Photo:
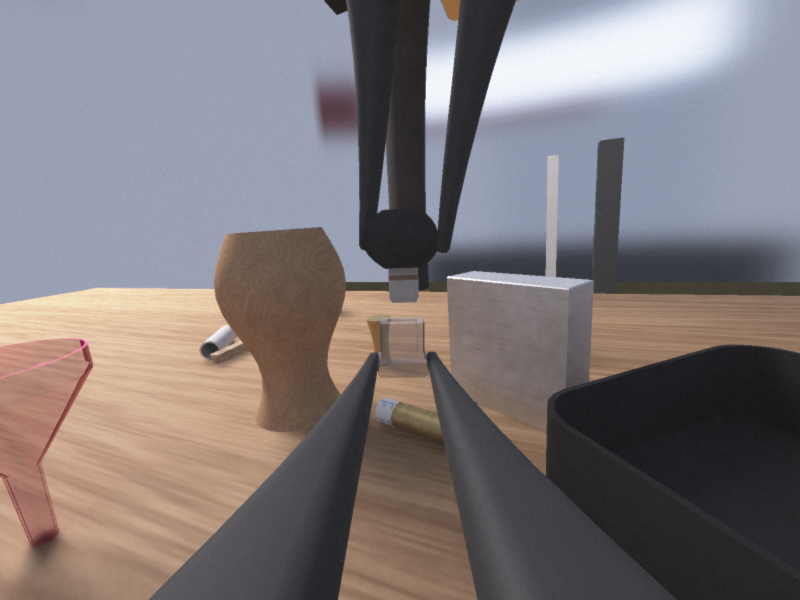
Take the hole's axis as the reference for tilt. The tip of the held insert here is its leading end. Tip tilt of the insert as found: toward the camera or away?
As found, the tip is tilted 8.7° toward the camera.
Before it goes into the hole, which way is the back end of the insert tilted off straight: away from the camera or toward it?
The back end is tilted 8.7° away from the camera.
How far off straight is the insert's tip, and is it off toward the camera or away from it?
8.7°, toward the camera
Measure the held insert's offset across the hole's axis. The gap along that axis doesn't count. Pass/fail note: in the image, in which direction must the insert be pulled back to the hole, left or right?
Left
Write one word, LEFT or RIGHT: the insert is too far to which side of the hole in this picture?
RIGHT
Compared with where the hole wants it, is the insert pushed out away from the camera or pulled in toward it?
Pulled in
